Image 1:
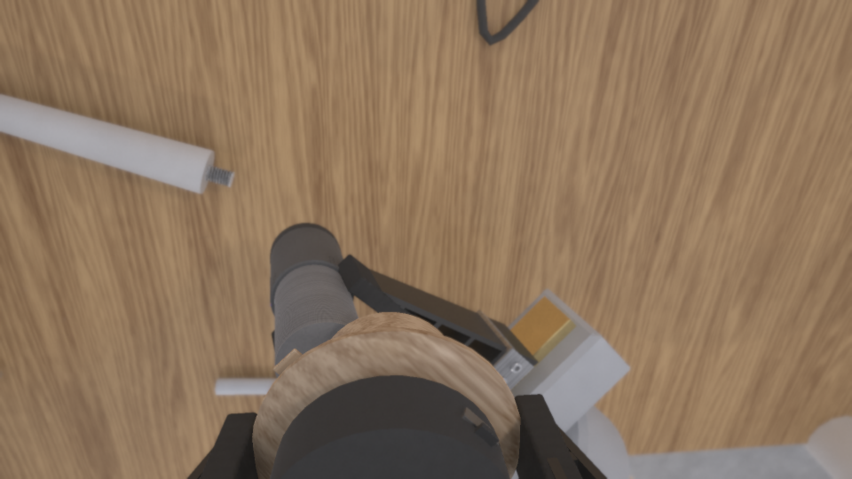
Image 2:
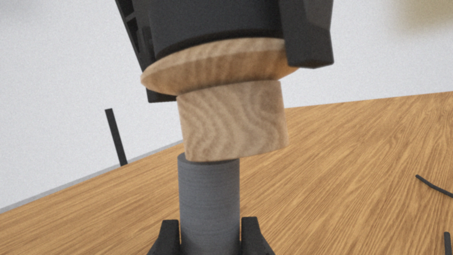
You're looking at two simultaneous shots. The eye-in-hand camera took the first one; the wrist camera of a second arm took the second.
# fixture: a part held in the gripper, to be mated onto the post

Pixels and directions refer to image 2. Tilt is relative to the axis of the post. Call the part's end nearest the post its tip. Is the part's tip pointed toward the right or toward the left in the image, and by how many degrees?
Toward the right, 8°
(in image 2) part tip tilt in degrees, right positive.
8
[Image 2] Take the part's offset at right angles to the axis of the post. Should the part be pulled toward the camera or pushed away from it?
pushed
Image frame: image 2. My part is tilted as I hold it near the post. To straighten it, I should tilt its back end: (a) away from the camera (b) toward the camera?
b
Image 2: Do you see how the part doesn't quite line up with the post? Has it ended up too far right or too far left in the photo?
It's ended up too far right.
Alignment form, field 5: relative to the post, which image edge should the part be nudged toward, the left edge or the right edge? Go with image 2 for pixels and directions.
Left edge
